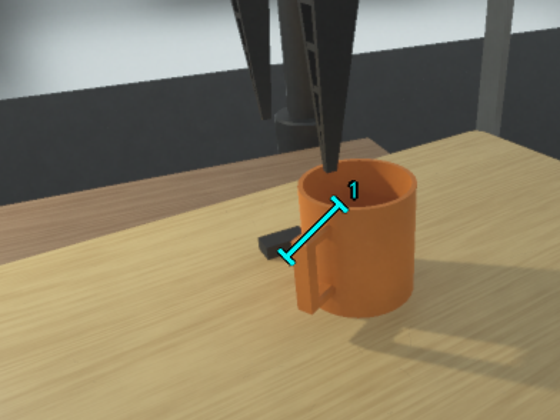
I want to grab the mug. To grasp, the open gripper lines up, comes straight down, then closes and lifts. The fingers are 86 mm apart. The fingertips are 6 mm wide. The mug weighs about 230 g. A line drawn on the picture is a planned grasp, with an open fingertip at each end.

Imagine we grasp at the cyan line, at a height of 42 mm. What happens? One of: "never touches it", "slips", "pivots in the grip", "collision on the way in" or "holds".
slips
